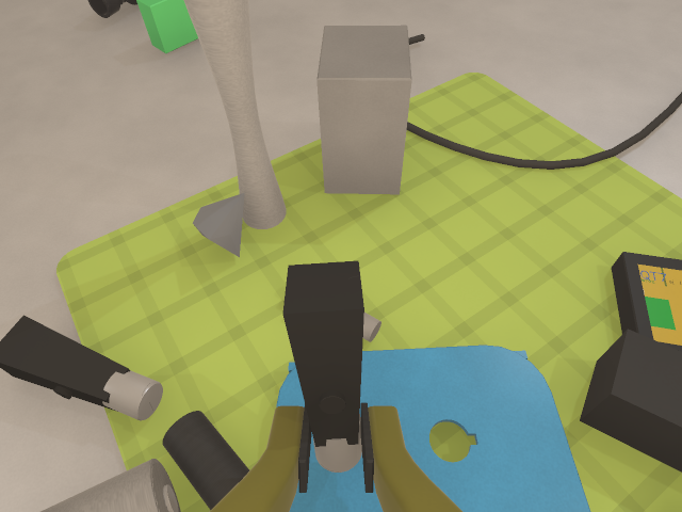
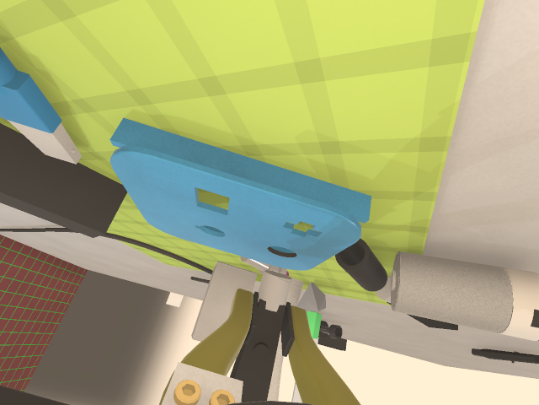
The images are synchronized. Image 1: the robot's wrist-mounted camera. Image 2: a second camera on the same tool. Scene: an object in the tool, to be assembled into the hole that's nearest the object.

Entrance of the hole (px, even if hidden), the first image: (338, 445)
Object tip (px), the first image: (338, 451)
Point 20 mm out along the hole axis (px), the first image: (337, 425)
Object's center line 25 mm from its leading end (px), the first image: (333, 391)
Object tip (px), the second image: (278, 274)
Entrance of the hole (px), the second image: (282, 252)
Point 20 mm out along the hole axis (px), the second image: (272, 294)
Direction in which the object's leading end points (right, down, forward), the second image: [0.27, -0.96, 0.08]
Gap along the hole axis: 12 mm
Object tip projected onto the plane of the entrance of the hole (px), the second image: (284, 249)
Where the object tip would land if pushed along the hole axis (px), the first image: (339, 462)

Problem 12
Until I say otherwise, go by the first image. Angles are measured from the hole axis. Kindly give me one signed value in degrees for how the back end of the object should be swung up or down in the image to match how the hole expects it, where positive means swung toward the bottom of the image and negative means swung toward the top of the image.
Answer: +20.4°

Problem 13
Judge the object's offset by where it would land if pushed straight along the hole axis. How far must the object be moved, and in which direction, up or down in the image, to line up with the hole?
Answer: 5 mm up

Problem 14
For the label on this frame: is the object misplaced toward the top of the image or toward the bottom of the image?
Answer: Bottom

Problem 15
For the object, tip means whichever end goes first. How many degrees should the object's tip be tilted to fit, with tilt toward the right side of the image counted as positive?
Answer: -1.9°

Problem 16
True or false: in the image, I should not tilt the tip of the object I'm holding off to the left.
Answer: False
